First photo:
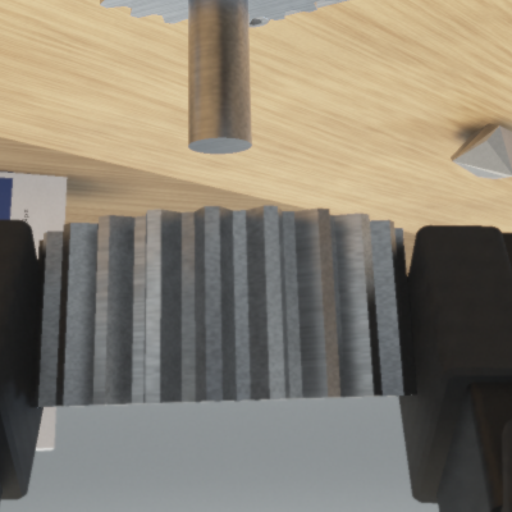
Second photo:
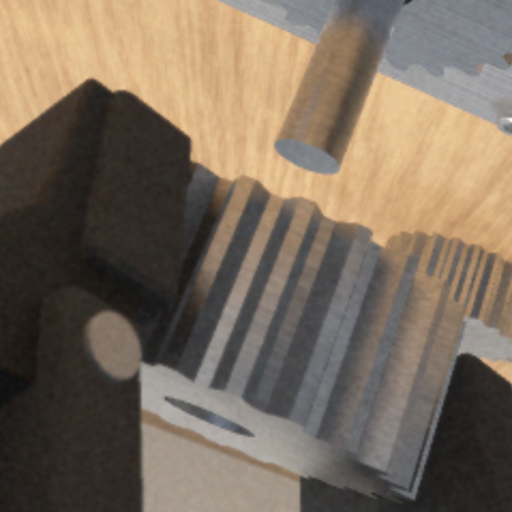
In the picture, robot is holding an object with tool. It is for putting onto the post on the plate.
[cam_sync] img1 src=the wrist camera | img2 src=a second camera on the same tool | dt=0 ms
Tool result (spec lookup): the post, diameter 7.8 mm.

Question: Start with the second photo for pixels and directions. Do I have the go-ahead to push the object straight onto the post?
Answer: Yes. It's lined up and straight, so slide it straight on.
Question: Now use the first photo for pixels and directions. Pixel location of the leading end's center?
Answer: (222, 240)
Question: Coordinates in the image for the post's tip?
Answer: (220, 146)
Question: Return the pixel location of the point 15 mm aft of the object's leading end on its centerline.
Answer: (225, 377)
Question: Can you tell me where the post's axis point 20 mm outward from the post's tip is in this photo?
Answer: (222, 317)
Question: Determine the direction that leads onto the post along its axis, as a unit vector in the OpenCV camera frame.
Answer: [-0.03, -0.93, 0.36]
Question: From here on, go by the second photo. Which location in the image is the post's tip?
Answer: (306, 157)
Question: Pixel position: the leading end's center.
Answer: (273, 253)
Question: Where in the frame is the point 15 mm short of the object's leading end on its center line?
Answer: (218, 392)
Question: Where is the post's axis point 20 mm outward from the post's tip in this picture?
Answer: (237, 328)
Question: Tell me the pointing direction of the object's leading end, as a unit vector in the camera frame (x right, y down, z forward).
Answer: [0.36, -0.82, 0.45]
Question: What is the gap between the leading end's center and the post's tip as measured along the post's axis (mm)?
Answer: 11.5 mm
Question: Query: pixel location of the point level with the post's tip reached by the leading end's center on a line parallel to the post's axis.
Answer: (312, 157)
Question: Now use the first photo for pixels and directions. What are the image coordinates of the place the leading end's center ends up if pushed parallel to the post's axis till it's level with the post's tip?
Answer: (221, 144)
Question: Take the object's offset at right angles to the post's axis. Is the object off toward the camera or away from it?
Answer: toward
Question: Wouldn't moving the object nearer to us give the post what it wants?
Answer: No
